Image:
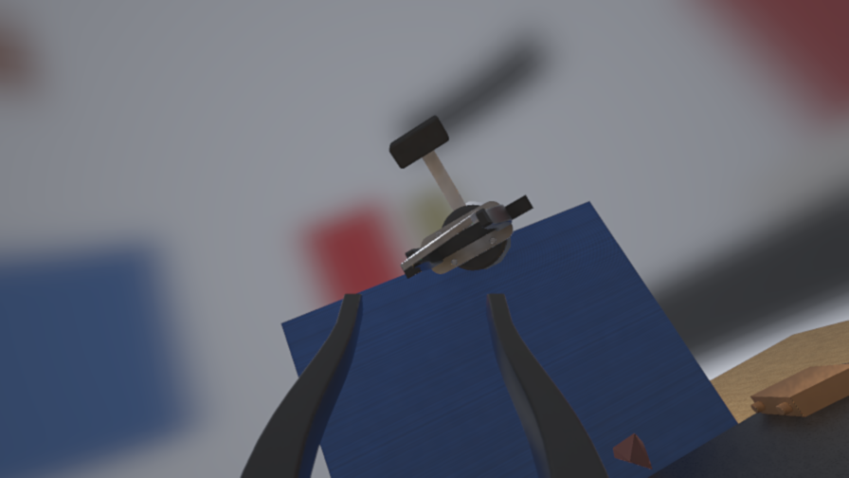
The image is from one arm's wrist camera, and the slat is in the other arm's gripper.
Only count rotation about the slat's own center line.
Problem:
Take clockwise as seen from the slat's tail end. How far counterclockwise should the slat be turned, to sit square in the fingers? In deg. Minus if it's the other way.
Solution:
4.9

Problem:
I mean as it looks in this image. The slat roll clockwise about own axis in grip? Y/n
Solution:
No

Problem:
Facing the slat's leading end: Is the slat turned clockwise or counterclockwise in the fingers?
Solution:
Counterclockwise
